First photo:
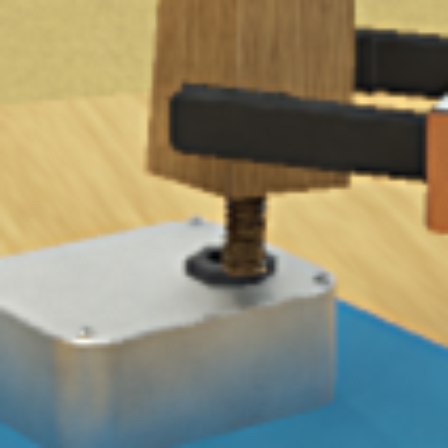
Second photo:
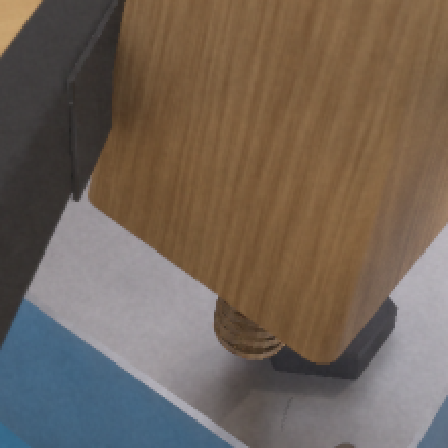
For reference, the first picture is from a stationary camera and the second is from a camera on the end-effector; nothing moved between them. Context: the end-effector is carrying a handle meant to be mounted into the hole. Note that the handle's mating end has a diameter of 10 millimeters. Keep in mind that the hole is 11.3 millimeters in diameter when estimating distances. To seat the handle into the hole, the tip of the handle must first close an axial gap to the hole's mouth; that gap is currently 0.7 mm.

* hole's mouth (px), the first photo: (230, 256)
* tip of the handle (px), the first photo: (243, 270)
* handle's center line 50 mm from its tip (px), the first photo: (253, 43)
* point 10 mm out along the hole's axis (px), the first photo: (230, 214)
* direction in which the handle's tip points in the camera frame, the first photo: [-0.03, 0.96, 0.30]
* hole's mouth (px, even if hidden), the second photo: (321, 297)
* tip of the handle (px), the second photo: (249, 329)
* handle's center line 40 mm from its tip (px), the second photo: (315, 60)
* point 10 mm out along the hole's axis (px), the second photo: (328, 237)
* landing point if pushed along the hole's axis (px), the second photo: (249, 333)
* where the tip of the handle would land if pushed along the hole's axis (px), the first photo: (243, 273)
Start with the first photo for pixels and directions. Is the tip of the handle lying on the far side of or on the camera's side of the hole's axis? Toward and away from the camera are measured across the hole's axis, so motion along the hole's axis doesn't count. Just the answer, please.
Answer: camera's side
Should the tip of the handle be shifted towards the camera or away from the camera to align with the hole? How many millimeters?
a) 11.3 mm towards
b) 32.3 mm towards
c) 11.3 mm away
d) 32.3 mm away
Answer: c
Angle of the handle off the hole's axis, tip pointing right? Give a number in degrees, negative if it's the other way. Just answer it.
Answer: -3
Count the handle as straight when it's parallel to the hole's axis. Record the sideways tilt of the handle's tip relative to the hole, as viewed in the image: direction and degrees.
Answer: Left, 3°
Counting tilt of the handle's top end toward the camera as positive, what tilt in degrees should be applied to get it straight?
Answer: 6°
